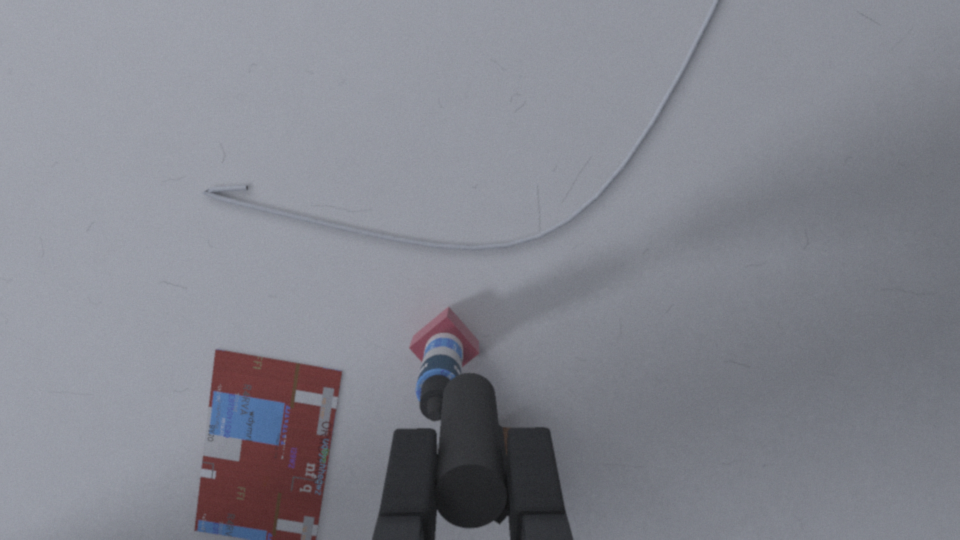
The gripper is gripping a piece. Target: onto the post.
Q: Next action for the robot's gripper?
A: Tilt the piece's back end 4° closer to the camera, pivoting on its leading end. Shift the piece 9.6 mm left and 6.9 mm farther from the camera. Then guide it straight on.
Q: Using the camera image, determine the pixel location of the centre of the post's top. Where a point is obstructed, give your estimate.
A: [434, 416]
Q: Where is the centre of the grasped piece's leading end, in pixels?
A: [469, 396]
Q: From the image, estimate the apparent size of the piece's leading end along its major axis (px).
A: 53
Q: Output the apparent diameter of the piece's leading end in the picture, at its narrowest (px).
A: 48
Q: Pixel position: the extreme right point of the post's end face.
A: [440, 416]
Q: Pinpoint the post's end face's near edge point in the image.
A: [434, 410]
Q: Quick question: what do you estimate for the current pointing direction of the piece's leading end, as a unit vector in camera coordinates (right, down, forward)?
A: [-0.02, -0.23, 0.97]
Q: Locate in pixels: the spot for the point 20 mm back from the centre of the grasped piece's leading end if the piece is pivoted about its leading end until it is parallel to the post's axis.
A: [469, 427]
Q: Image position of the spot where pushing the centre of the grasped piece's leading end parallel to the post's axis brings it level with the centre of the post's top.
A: [469, 396]
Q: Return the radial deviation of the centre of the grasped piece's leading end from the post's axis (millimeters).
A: 11.8
